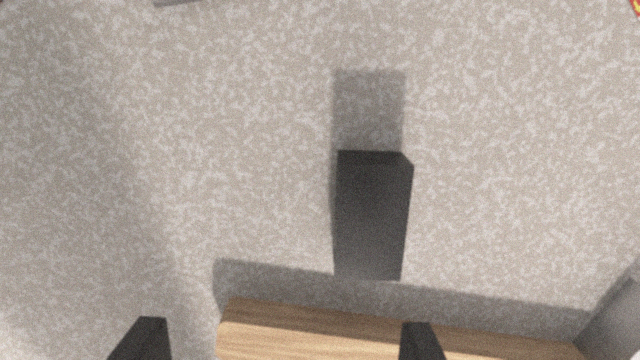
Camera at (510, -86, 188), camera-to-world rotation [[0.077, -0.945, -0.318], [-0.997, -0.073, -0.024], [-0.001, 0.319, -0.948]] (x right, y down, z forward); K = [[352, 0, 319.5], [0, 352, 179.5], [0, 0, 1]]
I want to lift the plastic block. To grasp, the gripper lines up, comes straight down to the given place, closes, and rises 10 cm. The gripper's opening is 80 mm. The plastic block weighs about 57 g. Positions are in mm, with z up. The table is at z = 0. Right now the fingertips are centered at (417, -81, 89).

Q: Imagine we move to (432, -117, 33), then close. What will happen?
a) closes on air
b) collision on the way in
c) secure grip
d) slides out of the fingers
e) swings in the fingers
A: a
